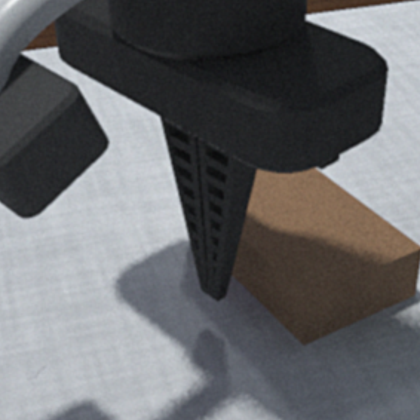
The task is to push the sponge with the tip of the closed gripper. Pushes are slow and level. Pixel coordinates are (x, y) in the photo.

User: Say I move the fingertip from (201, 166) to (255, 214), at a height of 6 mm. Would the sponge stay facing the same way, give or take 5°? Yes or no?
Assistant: Yes
